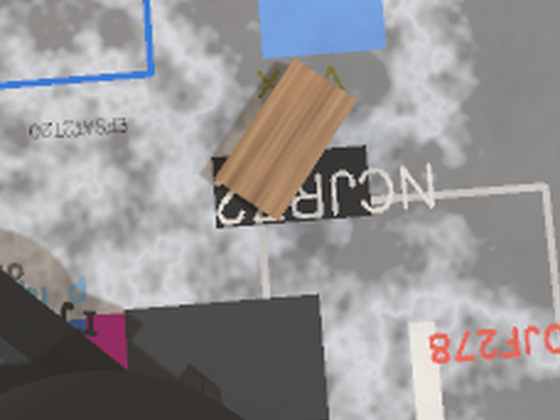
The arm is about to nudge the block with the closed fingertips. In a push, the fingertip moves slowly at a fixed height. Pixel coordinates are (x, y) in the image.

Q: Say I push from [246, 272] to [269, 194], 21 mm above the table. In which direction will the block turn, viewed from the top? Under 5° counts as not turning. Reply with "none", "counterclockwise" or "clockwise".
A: none
